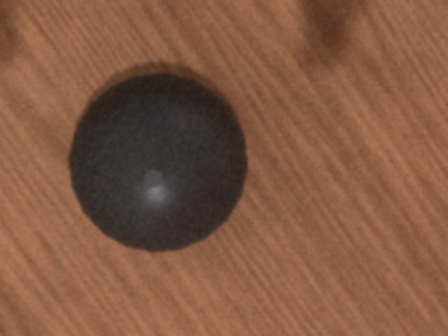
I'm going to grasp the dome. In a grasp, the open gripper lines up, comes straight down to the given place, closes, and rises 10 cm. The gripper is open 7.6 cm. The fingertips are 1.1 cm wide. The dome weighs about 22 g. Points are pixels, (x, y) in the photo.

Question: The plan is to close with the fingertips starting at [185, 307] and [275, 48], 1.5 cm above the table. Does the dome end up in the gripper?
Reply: No.
